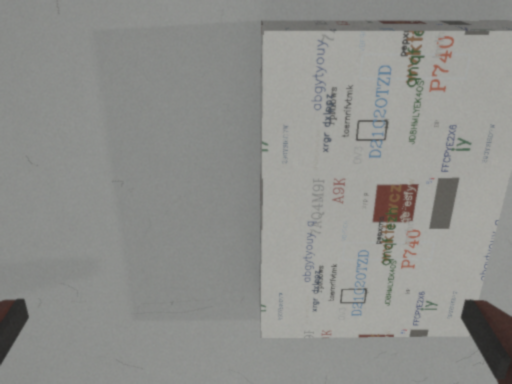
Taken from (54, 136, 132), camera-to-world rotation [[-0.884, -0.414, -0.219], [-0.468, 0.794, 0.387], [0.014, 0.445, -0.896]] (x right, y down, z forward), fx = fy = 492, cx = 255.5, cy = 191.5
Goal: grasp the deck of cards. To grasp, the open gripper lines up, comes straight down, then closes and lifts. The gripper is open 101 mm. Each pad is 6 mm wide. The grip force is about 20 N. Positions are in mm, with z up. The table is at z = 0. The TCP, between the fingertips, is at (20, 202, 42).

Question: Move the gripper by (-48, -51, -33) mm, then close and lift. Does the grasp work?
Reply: No
